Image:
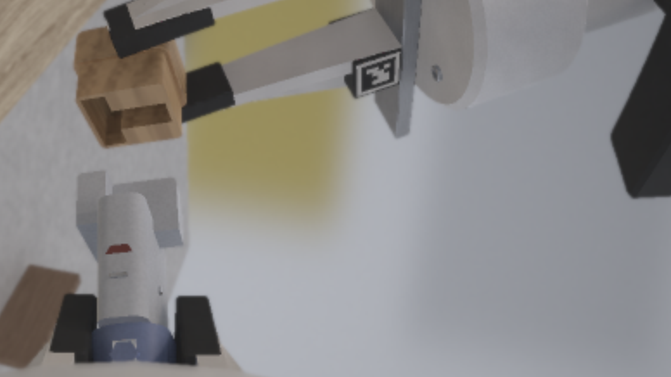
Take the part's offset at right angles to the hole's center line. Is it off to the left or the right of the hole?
right
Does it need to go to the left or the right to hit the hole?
left
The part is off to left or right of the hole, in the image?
Right
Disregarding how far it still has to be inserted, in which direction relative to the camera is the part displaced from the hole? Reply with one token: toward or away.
toward
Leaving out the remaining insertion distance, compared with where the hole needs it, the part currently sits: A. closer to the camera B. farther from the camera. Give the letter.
A
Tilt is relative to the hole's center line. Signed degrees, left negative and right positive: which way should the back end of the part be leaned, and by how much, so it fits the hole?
-3°
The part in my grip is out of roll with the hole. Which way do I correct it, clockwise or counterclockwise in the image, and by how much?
Counterclockwise, by 4°.
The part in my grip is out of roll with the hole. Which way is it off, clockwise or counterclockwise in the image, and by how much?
Clockwise, by 4°.
